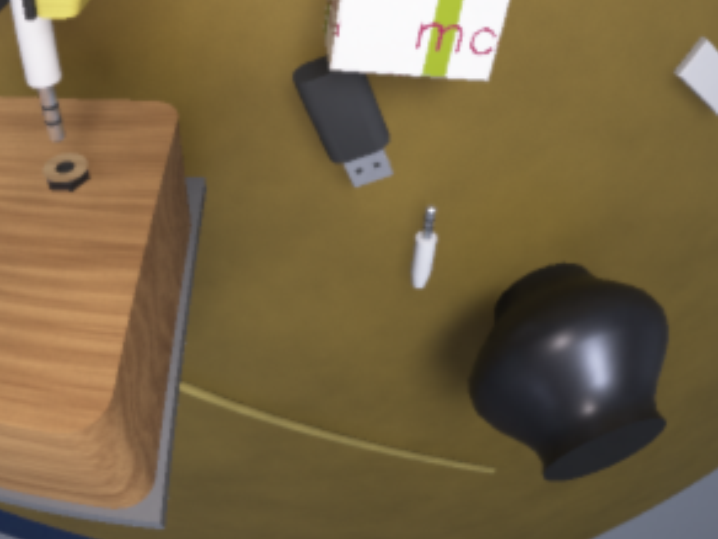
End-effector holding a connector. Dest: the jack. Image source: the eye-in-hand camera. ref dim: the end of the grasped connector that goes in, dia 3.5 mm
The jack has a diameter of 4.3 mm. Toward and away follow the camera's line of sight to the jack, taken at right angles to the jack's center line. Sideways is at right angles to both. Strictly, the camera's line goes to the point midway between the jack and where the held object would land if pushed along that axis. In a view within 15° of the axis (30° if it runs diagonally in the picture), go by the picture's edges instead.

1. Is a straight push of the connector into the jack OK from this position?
Yes. It's lined up and straight, so slide it straight in.
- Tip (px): [57, 138]
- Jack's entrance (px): [65, 167]
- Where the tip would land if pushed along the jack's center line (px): [65, 167]
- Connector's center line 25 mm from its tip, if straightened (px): [33, 25]
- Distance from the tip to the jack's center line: 0 mm
